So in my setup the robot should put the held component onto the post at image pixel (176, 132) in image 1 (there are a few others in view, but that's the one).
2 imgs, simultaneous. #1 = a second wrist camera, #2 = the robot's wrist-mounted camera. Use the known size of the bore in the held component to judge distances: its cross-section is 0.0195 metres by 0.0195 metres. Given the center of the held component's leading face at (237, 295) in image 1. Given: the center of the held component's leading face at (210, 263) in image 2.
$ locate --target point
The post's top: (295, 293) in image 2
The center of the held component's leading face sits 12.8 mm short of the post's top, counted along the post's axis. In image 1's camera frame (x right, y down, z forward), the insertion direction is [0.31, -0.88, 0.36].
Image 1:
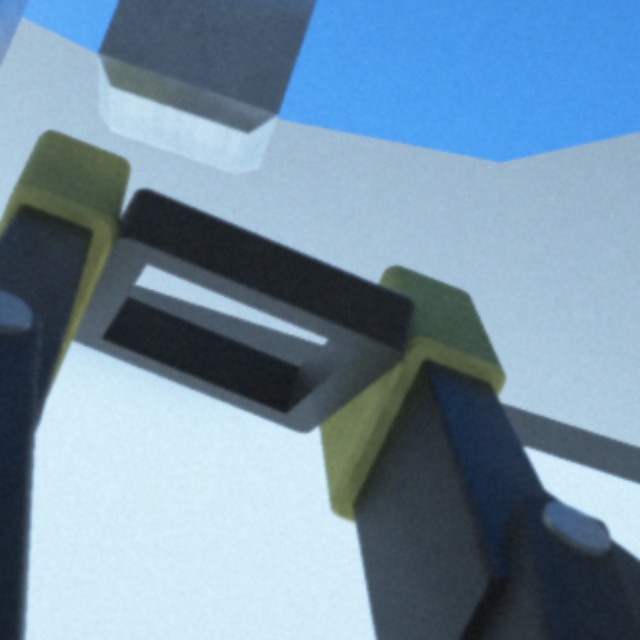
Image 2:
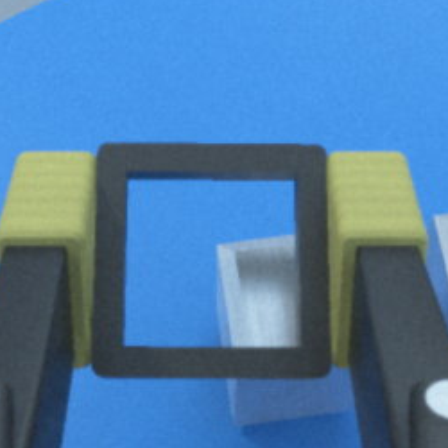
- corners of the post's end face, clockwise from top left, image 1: (110, 86), (248, 134), (236, 174), (111, 131)
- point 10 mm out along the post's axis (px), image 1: (141, 228)
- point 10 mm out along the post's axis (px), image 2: (300, 266)
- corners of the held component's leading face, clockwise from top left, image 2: (100, 151), (321, 153), (326, 379), (94, 378)
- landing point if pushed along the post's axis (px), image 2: (211, 298)
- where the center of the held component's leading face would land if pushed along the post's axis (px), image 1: (278, 170)

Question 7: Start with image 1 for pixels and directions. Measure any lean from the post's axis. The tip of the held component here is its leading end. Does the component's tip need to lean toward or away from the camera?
It needs to lean toward the camera.

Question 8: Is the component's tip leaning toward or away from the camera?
It's leaning away from the camera.

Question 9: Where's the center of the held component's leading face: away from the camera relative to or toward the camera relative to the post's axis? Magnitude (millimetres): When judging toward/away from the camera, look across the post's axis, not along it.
away, 0.6 mm

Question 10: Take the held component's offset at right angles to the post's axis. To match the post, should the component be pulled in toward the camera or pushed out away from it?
Pulled in

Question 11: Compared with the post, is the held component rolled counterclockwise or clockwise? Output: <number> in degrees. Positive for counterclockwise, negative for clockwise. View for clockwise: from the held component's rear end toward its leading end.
-8

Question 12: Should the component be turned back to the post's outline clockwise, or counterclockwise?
counterclockwise
